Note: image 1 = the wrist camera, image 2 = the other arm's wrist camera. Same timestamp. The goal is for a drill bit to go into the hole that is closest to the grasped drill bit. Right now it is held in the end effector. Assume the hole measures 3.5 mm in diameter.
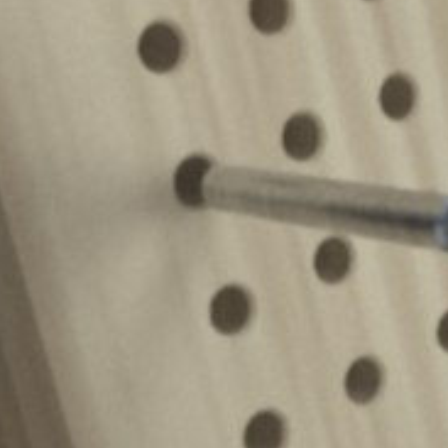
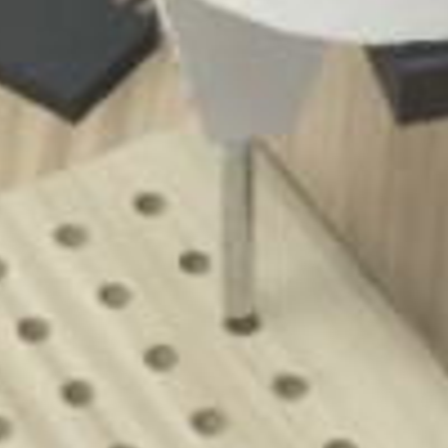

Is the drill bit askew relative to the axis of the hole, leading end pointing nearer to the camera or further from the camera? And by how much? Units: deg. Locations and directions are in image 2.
Nearer, 2°
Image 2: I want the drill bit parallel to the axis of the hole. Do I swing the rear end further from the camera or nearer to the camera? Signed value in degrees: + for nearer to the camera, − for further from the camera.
2
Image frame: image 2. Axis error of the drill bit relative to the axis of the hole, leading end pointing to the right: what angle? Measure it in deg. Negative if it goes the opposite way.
1
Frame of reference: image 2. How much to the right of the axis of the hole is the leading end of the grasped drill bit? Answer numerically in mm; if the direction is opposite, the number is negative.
-0.6
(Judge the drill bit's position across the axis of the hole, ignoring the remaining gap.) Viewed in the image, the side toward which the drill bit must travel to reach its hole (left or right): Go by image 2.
Right
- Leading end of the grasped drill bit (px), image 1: (218, 186)
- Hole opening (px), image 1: (197, 181)
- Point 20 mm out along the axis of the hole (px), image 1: (389, 196)
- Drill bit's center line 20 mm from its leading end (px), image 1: (420, 219)
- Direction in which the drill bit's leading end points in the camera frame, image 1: [-0.59, -0.03, 0.81]
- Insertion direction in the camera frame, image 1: [-0.57, 0.01, 0.82]
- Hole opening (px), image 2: (242, 321)
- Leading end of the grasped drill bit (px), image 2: (237, 308)
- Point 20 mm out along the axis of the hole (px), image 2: (248, 186)
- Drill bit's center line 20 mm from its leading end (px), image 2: (237, 166)
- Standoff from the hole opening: 1.8 mm
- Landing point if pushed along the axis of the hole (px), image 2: (236, 319)
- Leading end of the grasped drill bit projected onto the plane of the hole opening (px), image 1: (204, 185)
